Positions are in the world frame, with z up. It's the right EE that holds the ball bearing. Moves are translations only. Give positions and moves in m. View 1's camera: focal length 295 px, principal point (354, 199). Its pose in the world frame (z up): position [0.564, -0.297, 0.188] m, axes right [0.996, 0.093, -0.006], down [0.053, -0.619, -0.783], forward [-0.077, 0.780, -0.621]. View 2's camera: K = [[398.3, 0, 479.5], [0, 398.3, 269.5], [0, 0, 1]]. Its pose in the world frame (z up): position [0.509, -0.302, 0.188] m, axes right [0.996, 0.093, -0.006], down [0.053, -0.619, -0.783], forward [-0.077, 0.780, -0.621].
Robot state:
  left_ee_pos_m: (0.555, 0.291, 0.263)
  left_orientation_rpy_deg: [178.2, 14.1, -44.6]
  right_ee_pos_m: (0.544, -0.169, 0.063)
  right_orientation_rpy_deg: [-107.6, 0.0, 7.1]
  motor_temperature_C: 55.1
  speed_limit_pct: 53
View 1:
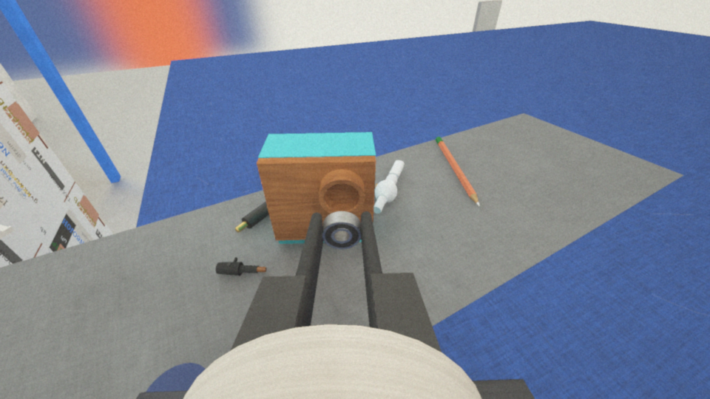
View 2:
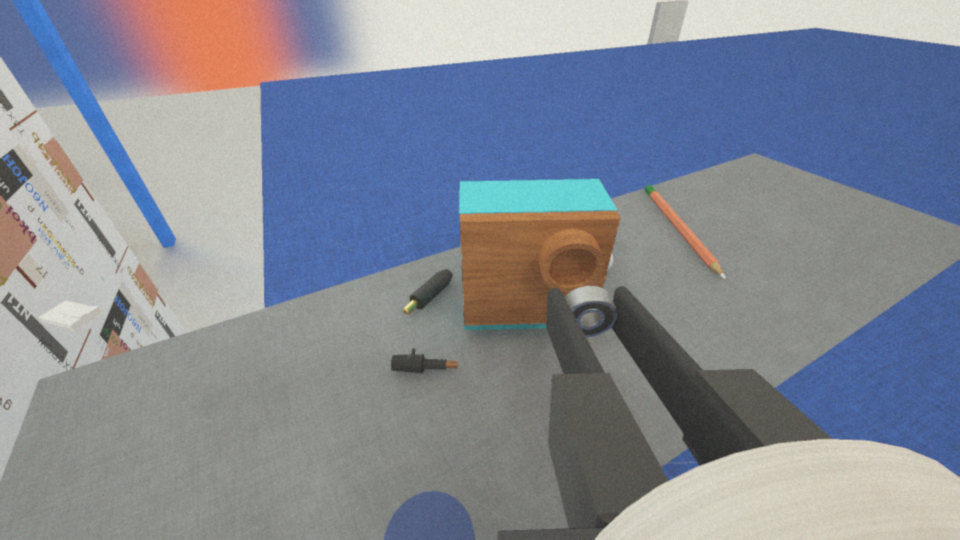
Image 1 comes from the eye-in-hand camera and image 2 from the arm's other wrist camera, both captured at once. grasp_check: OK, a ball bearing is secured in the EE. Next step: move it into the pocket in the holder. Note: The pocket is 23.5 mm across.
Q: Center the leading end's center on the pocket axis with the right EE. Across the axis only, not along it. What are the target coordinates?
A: (0.544, -0.169, 0.063)

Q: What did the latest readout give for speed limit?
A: 53%
